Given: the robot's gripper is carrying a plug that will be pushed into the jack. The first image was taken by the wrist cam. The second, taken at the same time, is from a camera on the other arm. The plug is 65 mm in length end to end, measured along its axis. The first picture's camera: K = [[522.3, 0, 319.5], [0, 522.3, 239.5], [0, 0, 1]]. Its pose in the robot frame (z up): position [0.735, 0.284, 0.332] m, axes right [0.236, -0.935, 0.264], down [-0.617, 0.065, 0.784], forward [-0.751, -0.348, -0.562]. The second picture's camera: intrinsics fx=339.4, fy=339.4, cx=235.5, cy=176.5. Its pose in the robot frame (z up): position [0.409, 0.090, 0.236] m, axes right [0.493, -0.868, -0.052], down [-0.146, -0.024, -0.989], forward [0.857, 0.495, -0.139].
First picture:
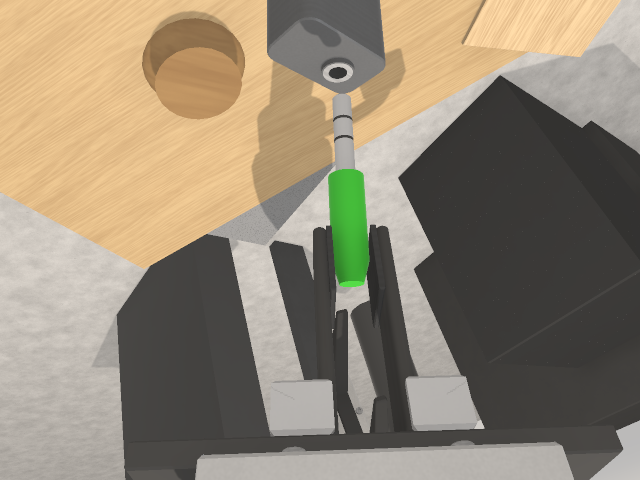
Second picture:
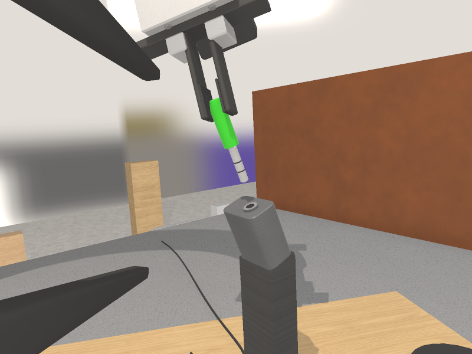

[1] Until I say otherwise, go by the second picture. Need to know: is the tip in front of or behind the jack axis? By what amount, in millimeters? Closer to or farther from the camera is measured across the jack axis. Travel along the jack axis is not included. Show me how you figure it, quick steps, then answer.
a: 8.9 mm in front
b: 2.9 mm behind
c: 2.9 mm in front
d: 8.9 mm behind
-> The second picture: tip at (244, 181), jack at (250, 206)
The first picture: tip at (341, 97), jack at (337, 73)
Let g be the gap along the axis, d the offset away from the second picture's camera, and s the offset to the right in the second picture
s ≈ 2.8 mm
In the second picture it looks 19.0 mm out along the axis: 0.91 g + 0.42 d = 19.0
In the first picture it looks 7.8 mm out along the axis: 0.8 g - 0.59 d - 0.14 s = 7.8
Solving: g = 16.8 mm, d = 8.9 mm
Answer: d
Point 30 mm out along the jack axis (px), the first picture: (341, 145)
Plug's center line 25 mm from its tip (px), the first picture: (345, 163)
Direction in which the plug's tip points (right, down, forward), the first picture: [-0.03, -0.94, 0.33]
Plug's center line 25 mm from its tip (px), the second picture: (233, 151)
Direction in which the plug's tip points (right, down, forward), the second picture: [0.34, 0.88, 0.34]
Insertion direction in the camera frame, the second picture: [0.33, 0.88, 0.33]
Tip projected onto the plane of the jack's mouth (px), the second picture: (251, 200)
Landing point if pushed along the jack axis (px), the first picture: (339, 56)
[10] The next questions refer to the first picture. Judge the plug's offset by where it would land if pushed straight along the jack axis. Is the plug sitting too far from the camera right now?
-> No
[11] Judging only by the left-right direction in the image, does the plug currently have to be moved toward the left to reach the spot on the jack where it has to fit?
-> Yes
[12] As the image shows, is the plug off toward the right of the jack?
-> Yes
